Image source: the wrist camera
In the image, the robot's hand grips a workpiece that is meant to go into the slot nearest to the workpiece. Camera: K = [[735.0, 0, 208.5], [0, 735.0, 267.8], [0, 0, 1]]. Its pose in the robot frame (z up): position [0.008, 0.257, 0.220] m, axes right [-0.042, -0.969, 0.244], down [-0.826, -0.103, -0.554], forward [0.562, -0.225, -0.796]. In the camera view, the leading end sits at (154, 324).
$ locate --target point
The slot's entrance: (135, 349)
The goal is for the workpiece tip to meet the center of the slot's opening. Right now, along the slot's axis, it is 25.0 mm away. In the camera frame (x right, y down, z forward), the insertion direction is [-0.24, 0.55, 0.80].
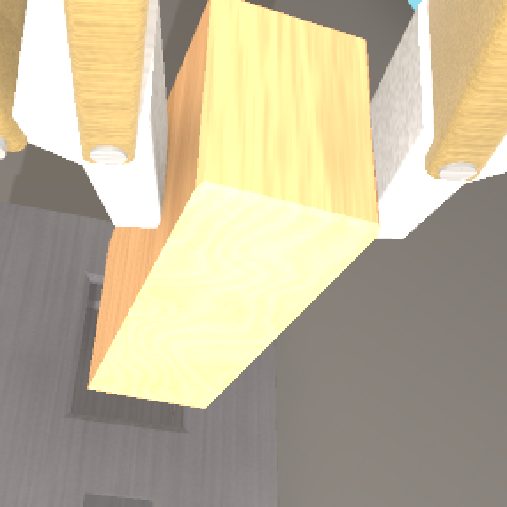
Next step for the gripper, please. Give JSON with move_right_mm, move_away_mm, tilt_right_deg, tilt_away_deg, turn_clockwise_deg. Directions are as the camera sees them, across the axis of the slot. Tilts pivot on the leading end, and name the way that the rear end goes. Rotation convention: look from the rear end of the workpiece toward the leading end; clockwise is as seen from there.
{"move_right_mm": -2.5, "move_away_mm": 5.5, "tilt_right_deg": -5, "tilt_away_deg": 4, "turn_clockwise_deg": 0}

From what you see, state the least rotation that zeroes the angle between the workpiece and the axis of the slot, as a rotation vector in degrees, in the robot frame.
[-4, 5, 0]

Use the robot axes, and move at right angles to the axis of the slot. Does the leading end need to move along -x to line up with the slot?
No

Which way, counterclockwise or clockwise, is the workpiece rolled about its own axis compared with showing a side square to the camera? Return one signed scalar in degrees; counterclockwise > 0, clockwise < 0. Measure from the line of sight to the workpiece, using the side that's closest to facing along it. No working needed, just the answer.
+23

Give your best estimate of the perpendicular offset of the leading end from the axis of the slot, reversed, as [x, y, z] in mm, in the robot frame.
[5.9, 0.7, 0.0]

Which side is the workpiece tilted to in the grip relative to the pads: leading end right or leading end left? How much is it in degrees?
Left, 17 degrees

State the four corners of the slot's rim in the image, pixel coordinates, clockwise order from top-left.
(90, 278), (191, 295), (184, 426), (70, 411)

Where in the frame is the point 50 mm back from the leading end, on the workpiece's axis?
(218, 221)

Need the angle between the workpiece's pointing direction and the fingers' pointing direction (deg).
21 degrees

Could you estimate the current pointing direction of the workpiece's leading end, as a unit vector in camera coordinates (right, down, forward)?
[-0.31, 0.47, 0.83]

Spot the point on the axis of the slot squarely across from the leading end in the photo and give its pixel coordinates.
(151, 303)

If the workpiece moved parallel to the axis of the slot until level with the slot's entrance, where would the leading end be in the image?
(137, 368)
